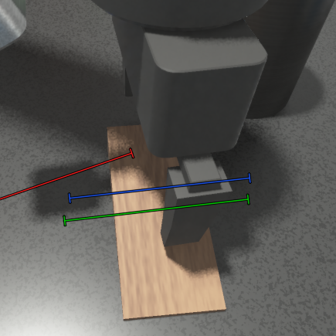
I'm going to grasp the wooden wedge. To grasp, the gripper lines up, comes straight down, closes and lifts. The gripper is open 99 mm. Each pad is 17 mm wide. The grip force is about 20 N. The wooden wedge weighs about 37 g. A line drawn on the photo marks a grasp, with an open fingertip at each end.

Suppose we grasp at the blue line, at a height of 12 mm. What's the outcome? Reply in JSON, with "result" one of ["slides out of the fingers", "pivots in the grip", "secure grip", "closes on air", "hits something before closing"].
{"result": "secure grip"}
